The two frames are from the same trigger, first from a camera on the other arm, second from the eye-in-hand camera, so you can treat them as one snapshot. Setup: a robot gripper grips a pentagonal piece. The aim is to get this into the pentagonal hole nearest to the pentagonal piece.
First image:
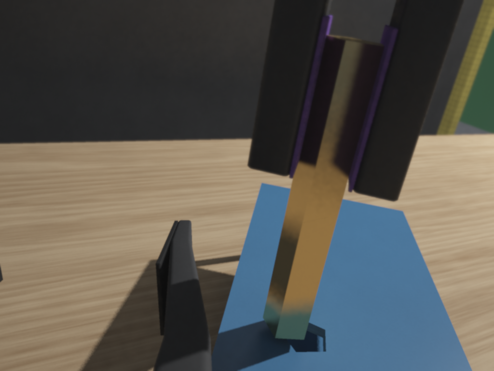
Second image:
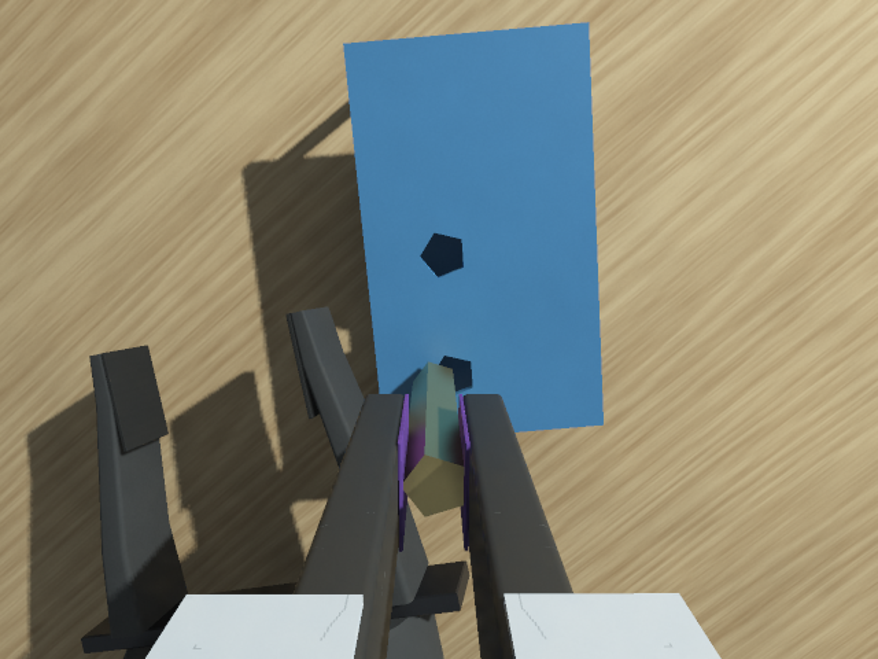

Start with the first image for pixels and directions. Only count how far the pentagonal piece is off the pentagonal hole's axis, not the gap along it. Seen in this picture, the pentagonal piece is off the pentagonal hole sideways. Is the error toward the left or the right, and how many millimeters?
Toward the left, 6.0 mm
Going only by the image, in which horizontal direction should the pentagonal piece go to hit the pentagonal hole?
Rightward
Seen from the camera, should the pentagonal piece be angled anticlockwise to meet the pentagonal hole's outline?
Yes
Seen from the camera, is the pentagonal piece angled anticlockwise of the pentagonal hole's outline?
No
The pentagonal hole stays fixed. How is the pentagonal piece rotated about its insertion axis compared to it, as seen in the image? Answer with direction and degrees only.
clockwise 5 degrees
